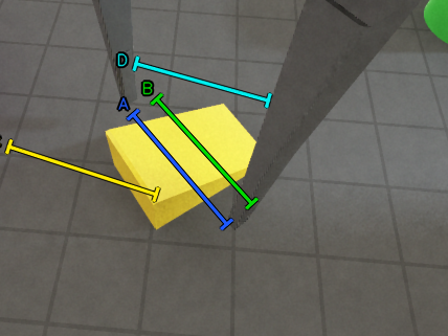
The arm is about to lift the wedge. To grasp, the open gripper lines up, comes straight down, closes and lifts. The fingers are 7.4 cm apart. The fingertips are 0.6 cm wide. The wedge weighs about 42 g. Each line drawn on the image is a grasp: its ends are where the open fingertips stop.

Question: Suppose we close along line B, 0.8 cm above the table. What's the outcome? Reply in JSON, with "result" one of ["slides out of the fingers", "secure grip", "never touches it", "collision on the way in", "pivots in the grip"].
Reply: {"result": "secure grip"}
